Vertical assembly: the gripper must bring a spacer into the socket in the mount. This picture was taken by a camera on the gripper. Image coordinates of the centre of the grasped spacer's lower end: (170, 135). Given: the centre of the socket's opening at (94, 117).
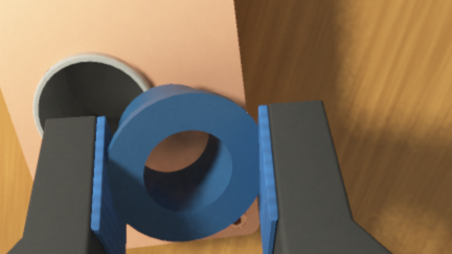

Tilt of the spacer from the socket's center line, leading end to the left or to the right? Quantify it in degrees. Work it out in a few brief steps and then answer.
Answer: Leading end at (170, 135)
10 mm back along its center line: (179, 155)
If it were straight, that would be at (167, 157)
The difference has a component of 11.2 px to the right
At about 5.03 px/mm, that's 11.2 / 5.03 = 2.2 mm
Its back end leans asin(2.2 / 10) = 13° that way, so its leading end points to the left
Answer: left, 13°
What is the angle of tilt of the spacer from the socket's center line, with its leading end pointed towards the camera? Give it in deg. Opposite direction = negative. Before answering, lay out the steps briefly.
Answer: Leading end at (170, 135)
10 mm back along its center line: (179, 155)
If it were straight, that would be at (167, 157)
The difference has a component of 4.6 px nearer to the camera
At about 4.51 px/mm, that's 4.6 / 4.51 = 1.0 mm
Its back end leans asin(1.0 / 10) = 6° that way, so its leading end points further from the camera
Answer: -6
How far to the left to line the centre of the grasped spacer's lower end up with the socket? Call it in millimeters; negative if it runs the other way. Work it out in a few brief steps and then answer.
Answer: Leading end at (170, 135), socket at (94, 117)
Gap along the axis ≈ 2.9 mm
Pushed straight in, it lands at (171, 130)
Its miss has a component of 77.0 px to the right
Scale that way ≈ 4.64 px/mm
Offset = 77.0 / 4.64 = 16.6 mm
Answer: 16.6
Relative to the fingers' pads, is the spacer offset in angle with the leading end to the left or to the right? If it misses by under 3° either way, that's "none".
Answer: left
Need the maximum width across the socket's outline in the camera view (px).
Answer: 116 px
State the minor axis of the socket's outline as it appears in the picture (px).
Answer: 103 px
